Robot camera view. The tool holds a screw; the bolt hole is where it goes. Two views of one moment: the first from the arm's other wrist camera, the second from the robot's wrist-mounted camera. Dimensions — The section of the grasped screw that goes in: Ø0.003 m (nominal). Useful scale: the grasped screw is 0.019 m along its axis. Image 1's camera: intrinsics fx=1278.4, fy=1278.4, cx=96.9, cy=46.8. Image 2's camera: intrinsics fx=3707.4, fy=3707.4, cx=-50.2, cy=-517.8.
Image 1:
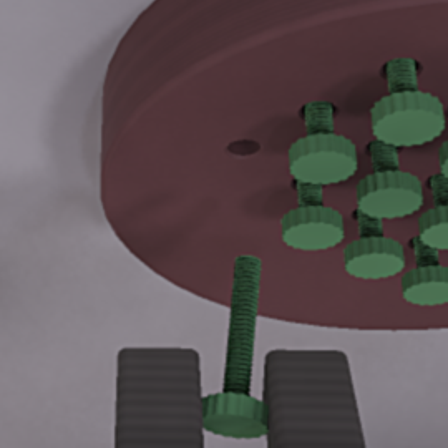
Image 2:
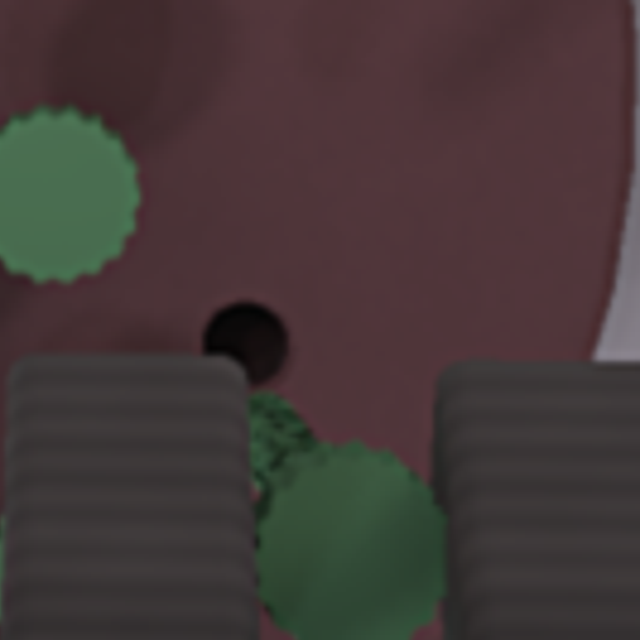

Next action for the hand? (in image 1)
Swing the screw's back end 7° to the right, pivoting on its tip. Then push it straight in.
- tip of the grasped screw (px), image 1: (248, 260)
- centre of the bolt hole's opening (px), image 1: (243, 149)
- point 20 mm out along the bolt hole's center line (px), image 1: (251, 309)
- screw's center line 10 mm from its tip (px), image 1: (240, 346)
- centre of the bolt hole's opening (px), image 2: (245, 346)
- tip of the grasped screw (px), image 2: (262, 428)
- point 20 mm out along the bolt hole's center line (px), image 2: (267, 462)
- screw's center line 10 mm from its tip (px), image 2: (308, 493)
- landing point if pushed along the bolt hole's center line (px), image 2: (247, 348)
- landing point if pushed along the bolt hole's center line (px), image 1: (243, 149)
